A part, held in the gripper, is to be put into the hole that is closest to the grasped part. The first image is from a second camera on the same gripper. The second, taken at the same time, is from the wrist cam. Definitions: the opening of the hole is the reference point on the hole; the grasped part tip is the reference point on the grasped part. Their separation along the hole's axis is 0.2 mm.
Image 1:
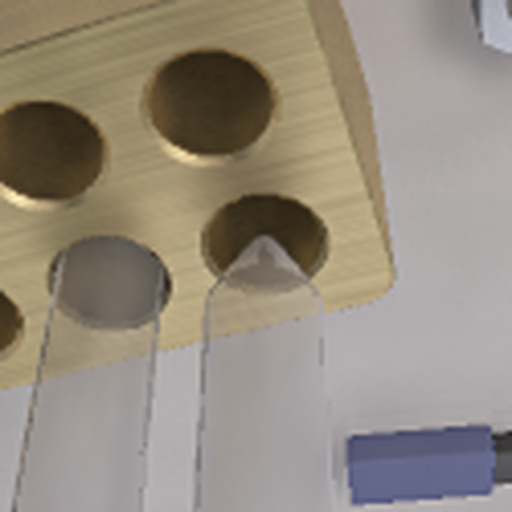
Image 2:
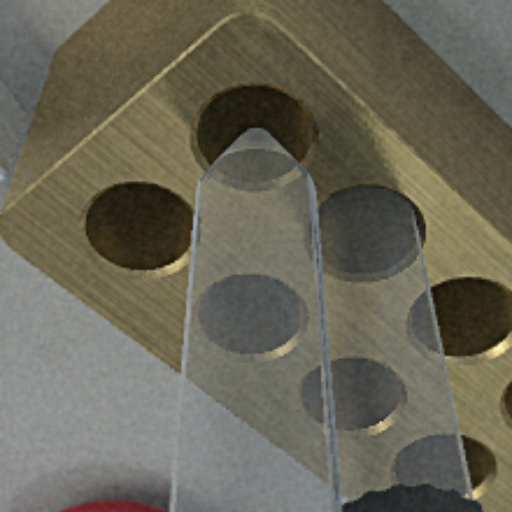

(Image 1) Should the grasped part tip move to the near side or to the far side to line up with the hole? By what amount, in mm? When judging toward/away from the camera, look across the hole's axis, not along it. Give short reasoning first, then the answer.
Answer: Image 1: tip at (264,247), hole at (264,245)
Image 2: tip at (256,139), hole at (254,138)
Let g be the gap along the axis, d the offset away from image 1's camera, and s the offset to the right in image 1
s ≈ -0.1 mm
In image 1 it looks 0.3 mm out along the axis: 0.6 g + 0.8 d = 0.3
In image 2 it looks 0.1 mm out along the axis: 0.55 g - 0.38 d - 0.75 s = 0.1
Solving: g = 0.2 mm, d = 0.2 mm
So: 0.2 mm to the near side

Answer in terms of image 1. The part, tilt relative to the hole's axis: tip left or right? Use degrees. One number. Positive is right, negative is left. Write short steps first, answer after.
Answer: Tip at (264,247)
30 mm back along its center line: (263,381)
If it were straight, that would be at (264,382)
The difference has a component of 0.4 px left
At about 7.48 px/mm, that's 0.4 / 7.48 = 0.1 mm
Its tail end leans asin(0.1 / 30) = 0° that way
So: 0

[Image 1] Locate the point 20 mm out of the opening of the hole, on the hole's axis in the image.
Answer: (264,331)

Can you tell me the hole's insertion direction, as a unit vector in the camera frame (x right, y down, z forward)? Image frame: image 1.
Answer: [0.00, -0.72, 0.69]

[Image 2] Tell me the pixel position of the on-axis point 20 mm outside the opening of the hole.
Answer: (254,218)

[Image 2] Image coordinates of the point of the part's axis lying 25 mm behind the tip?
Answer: (256,242)

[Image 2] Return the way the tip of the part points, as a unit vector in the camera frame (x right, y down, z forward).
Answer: [0.00, -0.48, 0.88]

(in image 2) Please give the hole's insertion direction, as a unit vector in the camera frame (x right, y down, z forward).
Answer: [0.00, -0.48, 0.88]

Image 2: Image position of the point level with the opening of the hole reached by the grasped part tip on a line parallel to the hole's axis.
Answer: (256,138)

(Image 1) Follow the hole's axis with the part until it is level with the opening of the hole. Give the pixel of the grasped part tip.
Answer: (264,246)
